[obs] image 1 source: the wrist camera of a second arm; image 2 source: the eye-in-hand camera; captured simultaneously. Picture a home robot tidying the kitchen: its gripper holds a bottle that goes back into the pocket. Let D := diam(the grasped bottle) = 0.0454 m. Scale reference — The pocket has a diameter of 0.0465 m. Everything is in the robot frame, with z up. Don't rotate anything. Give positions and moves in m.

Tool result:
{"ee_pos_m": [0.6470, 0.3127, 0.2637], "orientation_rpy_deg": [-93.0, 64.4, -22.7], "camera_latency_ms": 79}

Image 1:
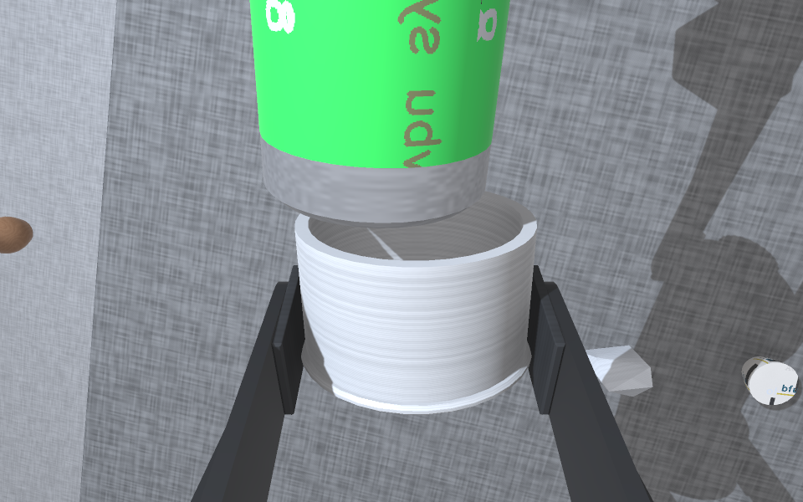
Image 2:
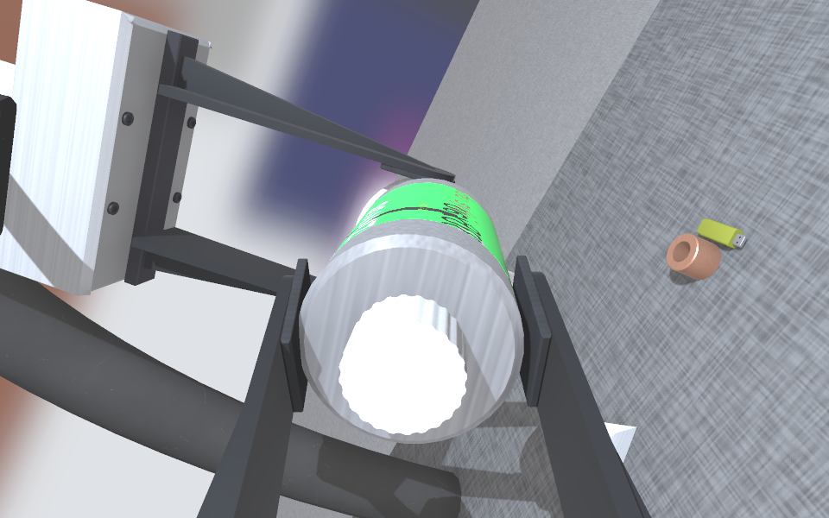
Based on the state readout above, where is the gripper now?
[0.6470, 0.3127, 0.2637]
